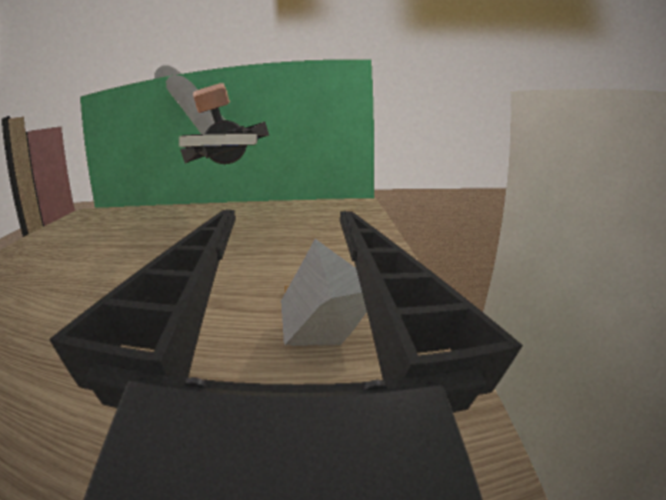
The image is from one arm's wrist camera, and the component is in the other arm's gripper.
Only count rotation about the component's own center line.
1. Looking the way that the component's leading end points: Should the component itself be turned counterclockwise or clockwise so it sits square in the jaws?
clockwise

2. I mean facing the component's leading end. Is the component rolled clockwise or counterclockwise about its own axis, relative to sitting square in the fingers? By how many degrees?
clockwise, 17°

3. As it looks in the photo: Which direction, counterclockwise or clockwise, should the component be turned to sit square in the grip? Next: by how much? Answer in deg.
counterclockwise, 17°

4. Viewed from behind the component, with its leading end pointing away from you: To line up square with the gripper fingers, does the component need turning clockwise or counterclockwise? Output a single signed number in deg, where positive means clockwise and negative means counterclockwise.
17
